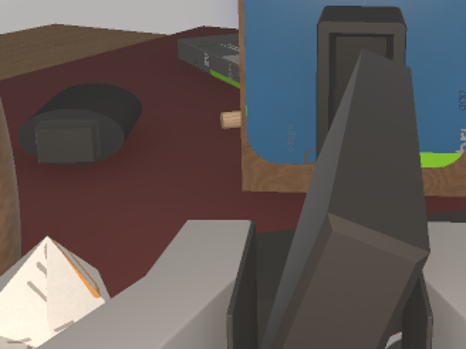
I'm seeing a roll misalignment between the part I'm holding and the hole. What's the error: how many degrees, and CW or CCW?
20° CW
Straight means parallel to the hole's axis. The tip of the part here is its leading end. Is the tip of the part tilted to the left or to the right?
The tip is tilted to the right.
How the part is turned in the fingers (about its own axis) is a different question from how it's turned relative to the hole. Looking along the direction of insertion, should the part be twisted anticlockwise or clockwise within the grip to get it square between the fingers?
anticlockwise
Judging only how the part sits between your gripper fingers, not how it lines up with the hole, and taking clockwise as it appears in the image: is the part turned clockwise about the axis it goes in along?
Yes
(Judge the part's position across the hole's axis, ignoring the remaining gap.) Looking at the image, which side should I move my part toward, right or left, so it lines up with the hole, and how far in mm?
Left, 0.8 mm
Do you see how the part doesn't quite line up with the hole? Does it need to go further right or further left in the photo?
It needs to go further left.
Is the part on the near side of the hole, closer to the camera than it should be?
Yes
